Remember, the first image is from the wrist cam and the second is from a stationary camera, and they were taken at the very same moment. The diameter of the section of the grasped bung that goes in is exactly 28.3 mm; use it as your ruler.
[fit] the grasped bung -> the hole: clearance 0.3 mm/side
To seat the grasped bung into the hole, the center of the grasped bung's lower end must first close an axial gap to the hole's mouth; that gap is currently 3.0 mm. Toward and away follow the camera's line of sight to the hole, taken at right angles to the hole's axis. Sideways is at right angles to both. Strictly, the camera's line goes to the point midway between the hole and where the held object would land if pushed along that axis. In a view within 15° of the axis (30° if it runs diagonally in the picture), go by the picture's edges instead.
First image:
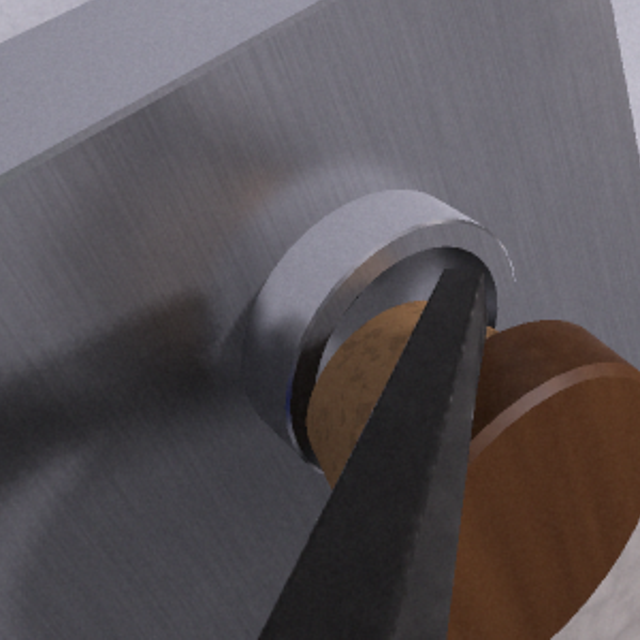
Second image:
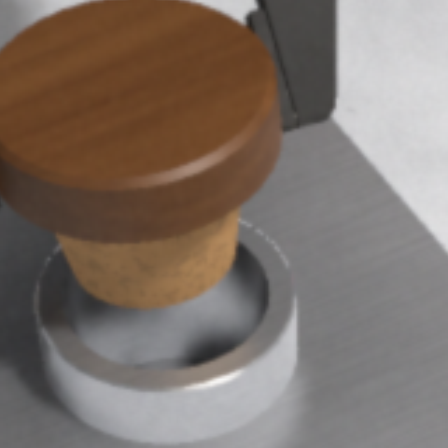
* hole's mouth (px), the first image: (413, 349)
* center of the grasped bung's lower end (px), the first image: (391, 383)
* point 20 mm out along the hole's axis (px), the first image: (514, 427)
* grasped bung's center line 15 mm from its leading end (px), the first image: (460, 453)
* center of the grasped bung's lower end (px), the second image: (153, 251)
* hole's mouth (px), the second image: (165, 293)
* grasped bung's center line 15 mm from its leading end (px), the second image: (139, 169)
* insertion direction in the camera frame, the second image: [-0.04, 0.59, 0.80]
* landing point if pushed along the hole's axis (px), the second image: (154, 266)
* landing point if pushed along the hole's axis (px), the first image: (377, 372)
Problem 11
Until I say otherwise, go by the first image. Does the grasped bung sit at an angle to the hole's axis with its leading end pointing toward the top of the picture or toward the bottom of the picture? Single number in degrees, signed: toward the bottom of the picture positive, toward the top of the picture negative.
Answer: -4
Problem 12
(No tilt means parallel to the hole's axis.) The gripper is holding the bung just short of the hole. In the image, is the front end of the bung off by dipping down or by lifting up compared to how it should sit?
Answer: up
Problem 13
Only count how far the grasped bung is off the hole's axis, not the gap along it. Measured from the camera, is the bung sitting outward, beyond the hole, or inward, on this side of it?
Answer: Inward
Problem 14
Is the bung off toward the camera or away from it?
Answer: toward
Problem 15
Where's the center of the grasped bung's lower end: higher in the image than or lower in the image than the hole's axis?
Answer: lower
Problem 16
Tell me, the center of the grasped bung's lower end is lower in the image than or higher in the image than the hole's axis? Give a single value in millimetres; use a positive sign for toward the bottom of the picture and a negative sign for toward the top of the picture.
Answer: 4.8
